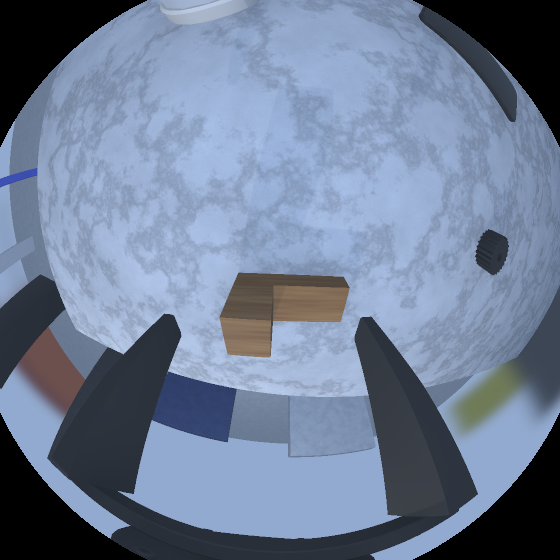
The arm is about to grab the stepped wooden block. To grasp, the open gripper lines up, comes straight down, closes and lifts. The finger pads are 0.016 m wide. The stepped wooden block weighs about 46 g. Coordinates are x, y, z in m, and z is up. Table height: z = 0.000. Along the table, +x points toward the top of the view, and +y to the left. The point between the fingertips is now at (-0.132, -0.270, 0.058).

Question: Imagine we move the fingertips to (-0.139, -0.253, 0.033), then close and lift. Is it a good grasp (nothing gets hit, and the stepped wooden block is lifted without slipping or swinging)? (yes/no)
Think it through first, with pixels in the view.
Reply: Open fingertips: (174, 306) and (317, 310)
Their height above the table: 0.033 m
Way in: clear.
The fingers overlap it by 0.020 m from their tips.
Width at the pads: 0.028 m
Once gripped, the pads press on it head-on.
Weight: about 46 g
Center of mass: (275, 306), 0.017 m horizontally from the middle of where it's gripped
The pads can hold that.
Answer: yes

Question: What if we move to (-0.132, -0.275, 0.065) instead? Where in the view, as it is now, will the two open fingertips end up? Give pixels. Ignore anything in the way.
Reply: (180, 333) and (369, 335)

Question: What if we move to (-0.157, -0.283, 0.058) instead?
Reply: (207, 354) and (365, 354)

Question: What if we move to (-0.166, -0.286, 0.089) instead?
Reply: (203, 405) and (379, 402)

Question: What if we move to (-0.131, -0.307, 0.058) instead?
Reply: (238, 326) and (411, 320)

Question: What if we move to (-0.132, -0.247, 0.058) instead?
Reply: (147, 320) and (315, 329)

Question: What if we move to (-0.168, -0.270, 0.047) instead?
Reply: (199, 350) and (340, 353)

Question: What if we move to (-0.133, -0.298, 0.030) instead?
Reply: (233, 298) and (381, 297)
